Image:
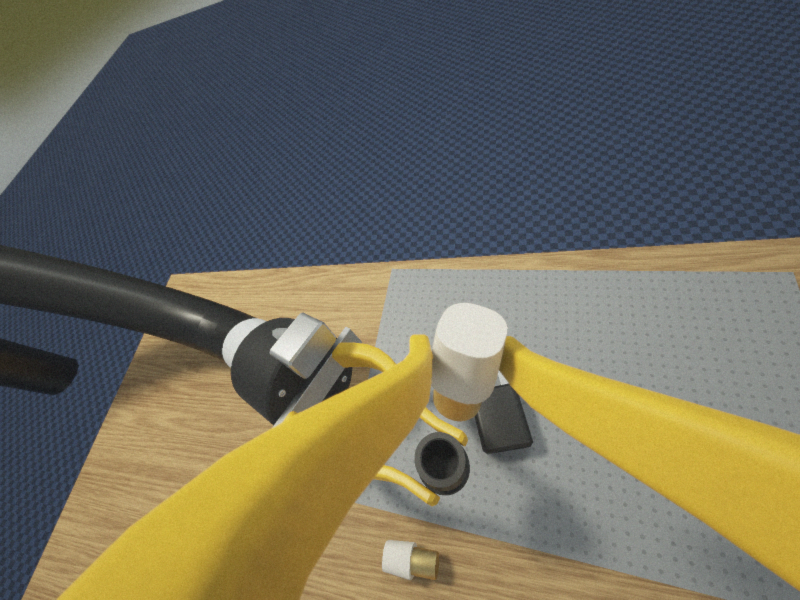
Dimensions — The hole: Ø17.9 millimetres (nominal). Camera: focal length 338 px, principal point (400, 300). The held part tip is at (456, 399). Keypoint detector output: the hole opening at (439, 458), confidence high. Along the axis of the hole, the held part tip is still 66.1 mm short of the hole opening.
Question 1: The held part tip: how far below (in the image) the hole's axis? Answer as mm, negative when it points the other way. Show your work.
Tip at (456, 399), hole at (439, 458)
Gap along the axis ≈ 66.1 mm
Pushed straight in, it lands at (464, 441)
Its miss has a component of 16.1 px up in the image
Scale that way ≈ 2.17 px/mm
Offset = 16.1 / 2.17 = 7.4 mm
So: -7.4

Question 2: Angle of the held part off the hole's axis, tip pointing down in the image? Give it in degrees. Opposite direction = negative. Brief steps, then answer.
Tip at (456, 399)
30 mm back along its center line: (468, 345)
If it were straight, that would be at (449, 365)
The difference has a component of 20.2 px up in the image
At about 3.34 px/mm, that's 20.2 / 3.34 = 6.0 mm
Its rear end leans asin(6.0 / 30) = 12° that way, so its tip points down in the image
So: 12

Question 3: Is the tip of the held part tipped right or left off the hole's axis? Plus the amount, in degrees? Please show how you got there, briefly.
Tip at (456, 399)
30 mm back along its center line: (468, 345)
If it were straight, that would be at (449, 365)
The difference has a component of 20.7 px right
At about 3.66 px/mm, that's 20.7 / 3.66 = 5.7 mm
Its rear end leans asin(5.7 / 30) = 11° that way, so its tip points left
So: 11° left

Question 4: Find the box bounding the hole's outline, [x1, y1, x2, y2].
[421, 439, 457, 478]

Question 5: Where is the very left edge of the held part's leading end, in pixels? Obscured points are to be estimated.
(434, 399)

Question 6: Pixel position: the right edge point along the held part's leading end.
(479, 400)

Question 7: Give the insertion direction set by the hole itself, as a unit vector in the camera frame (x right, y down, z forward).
[0.20, 0.55, 0.81]

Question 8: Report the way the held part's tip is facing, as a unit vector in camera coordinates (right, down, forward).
[0.01, 0.72, 0.69]
